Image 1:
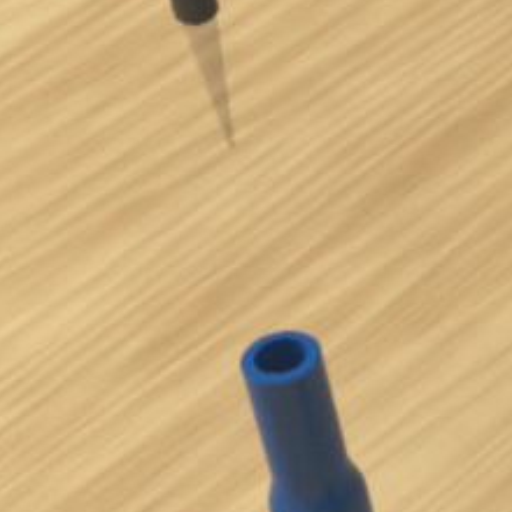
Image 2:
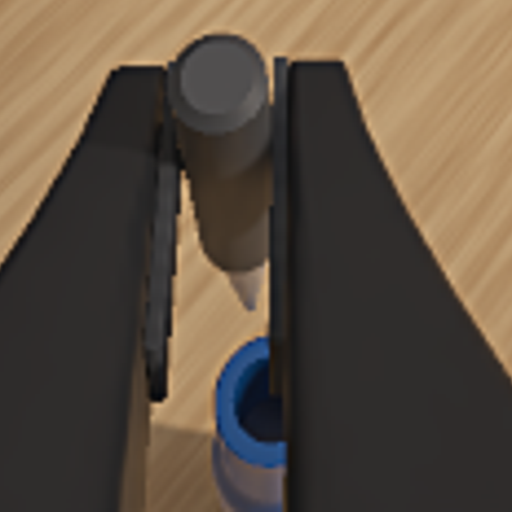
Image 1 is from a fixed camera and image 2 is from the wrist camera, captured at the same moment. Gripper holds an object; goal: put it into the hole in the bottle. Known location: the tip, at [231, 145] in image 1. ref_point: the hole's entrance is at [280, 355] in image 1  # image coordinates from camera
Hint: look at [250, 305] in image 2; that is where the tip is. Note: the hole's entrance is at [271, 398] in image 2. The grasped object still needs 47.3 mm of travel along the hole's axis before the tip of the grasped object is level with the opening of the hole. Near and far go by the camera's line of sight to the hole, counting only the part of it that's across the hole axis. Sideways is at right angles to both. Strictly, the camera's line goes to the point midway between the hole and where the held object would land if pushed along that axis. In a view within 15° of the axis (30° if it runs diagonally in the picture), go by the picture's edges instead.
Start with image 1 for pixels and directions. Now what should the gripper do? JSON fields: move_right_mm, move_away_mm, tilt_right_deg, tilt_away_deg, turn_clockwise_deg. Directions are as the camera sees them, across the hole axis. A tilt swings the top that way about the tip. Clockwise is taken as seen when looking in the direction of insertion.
{"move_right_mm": -1.2, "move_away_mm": 0.3, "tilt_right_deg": 0, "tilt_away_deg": 0, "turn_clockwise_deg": 0}
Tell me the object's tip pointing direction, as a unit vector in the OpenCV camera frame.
[0.03, 0.76, 0.65]
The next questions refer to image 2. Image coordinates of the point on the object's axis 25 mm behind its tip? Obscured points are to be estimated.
[240, 237]
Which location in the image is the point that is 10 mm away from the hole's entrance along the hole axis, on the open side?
[270, 381]
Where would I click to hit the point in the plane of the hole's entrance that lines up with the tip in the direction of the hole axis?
[262, 399]
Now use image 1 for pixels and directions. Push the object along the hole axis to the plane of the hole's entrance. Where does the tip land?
[287, 355]
